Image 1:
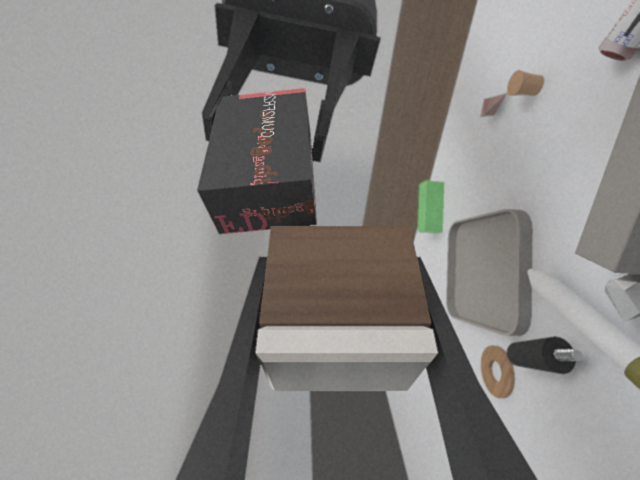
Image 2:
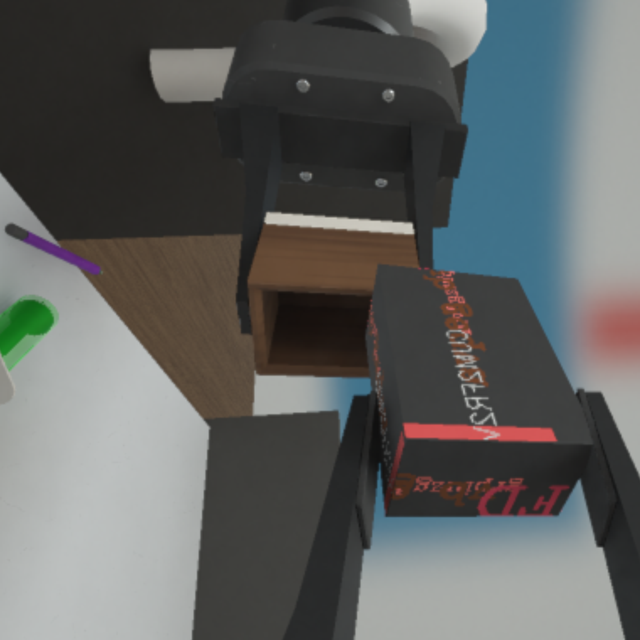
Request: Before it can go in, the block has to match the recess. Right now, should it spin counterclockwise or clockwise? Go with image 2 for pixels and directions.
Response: counterclockwise
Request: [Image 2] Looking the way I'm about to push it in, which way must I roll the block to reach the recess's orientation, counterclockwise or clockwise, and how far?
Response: Counterclockwise, 5°.
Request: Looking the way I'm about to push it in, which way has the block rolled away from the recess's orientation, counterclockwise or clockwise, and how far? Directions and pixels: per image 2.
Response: Clockwise, 5°.
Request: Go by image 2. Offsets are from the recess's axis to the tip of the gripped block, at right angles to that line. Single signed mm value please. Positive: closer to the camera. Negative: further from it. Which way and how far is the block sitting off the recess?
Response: 13
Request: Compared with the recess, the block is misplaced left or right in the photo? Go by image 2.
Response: Right
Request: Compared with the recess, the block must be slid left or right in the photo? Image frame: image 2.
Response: Left
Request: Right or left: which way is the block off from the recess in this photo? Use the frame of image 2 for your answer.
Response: It's off to the right.
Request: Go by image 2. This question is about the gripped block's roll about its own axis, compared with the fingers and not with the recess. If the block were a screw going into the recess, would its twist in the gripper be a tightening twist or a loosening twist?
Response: It would be a tightening twist of 13 degrees.
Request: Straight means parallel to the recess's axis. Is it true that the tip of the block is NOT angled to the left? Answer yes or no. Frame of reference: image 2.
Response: no
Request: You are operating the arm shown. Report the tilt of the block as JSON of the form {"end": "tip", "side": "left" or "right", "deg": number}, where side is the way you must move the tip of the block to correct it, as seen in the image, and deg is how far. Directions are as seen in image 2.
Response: {"end": "tip", "side": "right", "deg": 3}
